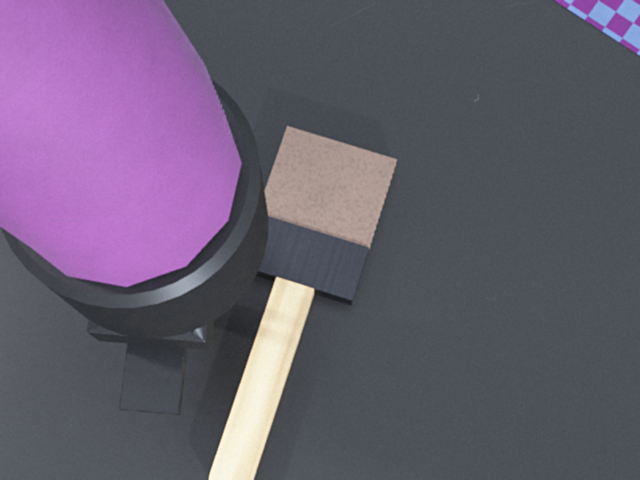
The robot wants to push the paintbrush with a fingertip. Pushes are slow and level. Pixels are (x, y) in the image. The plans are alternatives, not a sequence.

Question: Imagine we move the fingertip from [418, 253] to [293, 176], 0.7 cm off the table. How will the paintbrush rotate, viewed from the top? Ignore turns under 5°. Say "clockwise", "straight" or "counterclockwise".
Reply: counterclockwise

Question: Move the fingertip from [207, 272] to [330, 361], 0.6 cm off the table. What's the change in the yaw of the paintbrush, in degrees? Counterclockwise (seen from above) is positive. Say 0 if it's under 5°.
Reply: 29

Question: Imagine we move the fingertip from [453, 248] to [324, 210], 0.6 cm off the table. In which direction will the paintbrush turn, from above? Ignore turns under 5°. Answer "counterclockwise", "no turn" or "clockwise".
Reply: counterclockwise

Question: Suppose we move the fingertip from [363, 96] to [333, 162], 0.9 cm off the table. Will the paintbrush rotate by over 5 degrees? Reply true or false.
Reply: false

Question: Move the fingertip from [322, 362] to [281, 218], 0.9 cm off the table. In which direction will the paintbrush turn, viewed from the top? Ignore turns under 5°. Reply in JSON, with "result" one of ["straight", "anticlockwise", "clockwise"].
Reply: {"result": "straight"}

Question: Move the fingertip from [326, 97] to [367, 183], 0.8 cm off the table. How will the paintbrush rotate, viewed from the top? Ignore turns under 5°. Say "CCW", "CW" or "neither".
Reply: CW

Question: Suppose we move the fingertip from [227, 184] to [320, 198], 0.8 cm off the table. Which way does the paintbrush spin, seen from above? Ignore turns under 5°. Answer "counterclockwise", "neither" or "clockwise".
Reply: clockwise

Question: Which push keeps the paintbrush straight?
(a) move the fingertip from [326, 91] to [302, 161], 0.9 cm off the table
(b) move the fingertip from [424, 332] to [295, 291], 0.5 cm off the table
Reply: (a)

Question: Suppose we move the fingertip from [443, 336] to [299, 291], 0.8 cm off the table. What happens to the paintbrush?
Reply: It slides, and turns clockwise by about 15° (seen from above).

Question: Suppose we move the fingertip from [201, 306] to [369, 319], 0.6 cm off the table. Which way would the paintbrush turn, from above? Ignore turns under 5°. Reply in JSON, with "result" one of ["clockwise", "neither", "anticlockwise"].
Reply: {"result": "anticlockwise"}

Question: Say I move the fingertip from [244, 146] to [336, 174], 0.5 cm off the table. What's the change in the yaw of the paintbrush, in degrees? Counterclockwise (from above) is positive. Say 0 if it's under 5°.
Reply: -19

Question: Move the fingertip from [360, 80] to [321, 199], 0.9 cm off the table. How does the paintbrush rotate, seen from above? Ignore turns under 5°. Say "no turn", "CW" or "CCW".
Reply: no turn
